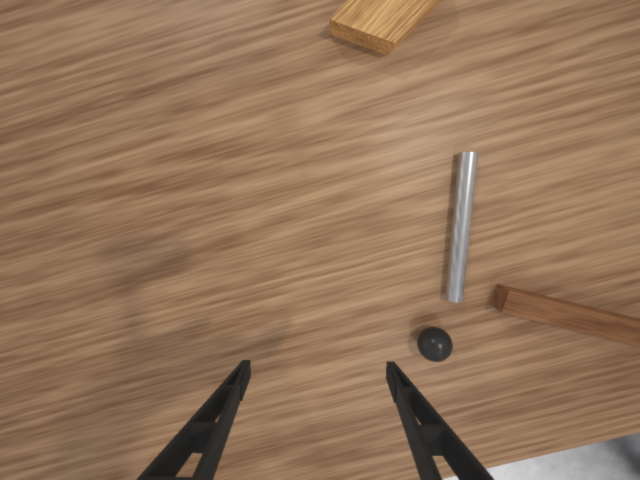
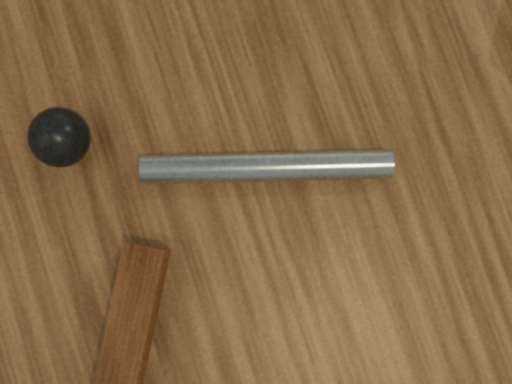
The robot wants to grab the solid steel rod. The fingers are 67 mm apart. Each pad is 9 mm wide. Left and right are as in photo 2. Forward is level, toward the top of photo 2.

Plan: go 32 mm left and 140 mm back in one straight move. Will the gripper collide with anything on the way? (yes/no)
no
